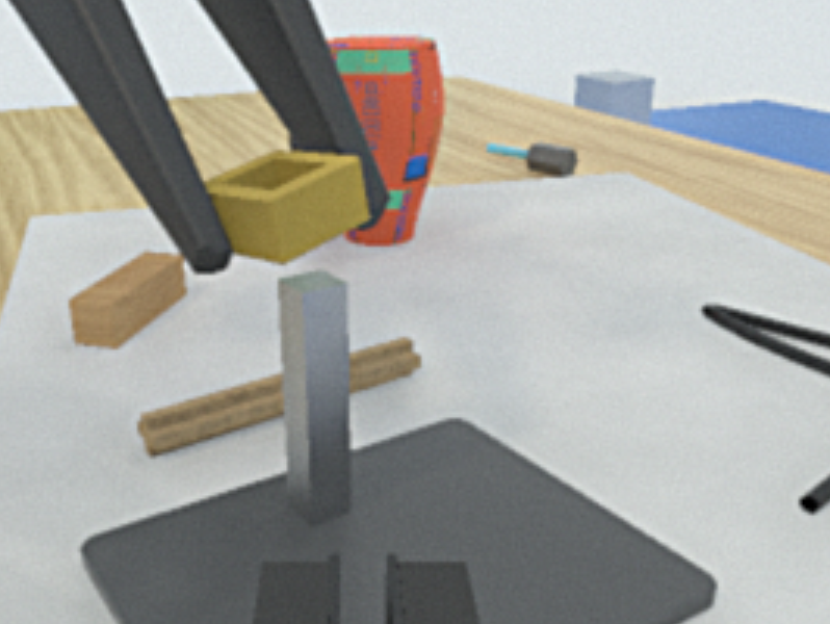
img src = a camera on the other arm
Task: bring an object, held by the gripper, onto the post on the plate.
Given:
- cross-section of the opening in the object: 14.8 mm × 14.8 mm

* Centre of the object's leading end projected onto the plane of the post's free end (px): (288, 279)

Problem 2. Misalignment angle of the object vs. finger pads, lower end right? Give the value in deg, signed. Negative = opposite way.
5

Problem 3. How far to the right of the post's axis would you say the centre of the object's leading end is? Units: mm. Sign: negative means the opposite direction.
-4.7

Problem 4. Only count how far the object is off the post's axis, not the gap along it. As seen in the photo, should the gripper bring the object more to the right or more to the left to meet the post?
It should bring it more to the right.
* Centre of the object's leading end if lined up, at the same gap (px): (310, 235)

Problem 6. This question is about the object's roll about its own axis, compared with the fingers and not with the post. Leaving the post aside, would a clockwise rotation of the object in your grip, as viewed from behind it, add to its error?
No

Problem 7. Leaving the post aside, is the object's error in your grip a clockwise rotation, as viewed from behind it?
No
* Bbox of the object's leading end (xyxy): [201, 206, 371, 266]

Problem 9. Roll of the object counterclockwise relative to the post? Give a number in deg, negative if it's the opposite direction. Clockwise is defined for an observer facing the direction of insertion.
15

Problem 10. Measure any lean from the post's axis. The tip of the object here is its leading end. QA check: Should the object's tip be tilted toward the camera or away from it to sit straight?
The tip should be tilted 3° toward the camera.

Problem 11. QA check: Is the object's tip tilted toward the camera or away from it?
The tip is tilted 3° away from the camera.
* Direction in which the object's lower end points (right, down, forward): [0.17, 0.87, 0.46]

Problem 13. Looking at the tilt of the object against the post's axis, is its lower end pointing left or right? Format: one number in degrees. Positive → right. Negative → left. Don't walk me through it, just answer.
9

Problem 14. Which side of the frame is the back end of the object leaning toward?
Left
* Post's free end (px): (312, 280)
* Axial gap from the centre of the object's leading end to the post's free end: 9.2 mm
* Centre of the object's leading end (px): (286, 233)
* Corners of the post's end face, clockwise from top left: (277, 278), (321, 269), (347, 283), (302, 293)
